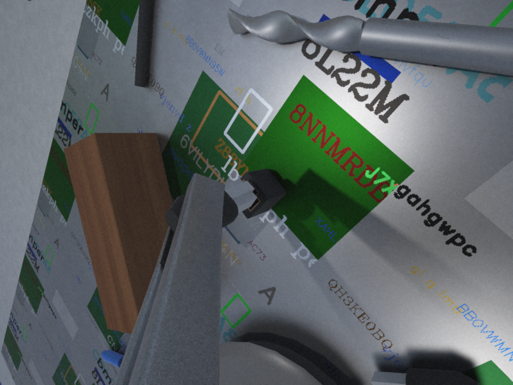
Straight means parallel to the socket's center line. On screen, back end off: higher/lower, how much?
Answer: Lower, 6°

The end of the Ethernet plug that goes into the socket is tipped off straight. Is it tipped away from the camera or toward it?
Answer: toward

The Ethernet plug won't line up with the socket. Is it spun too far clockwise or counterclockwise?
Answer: It's spun 5° too far counterclockwise.

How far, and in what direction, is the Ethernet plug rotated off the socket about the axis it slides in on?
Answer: 5 degrees counterclockwise

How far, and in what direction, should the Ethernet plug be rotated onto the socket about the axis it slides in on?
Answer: 5 degrees clockwise

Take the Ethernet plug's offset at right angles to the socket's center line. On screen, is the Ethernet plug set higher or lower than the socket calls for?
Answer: higher

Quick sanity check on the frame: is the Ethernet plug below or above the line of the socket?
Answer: Above

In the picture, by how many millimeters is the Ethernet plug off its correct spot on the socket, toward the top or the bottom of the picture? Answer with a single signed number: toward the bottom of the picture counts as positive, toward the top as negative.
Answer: -1.5 mm

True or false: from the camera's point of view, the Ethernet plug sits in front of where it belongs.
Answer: True
